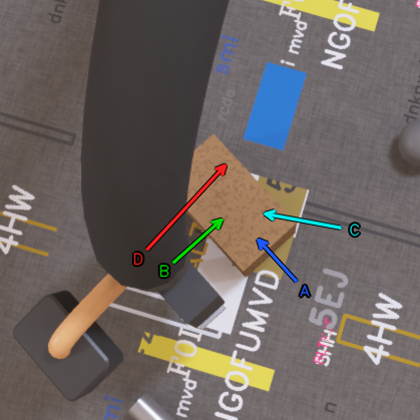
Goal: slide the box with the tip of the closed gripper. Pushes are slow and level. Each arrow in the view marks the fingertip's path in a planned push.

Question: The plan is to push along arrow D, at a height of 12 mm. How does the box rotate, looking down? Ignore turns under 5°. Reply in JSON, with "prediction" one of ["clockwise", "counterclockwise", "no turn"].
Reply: {"prediction": "clockwise"}
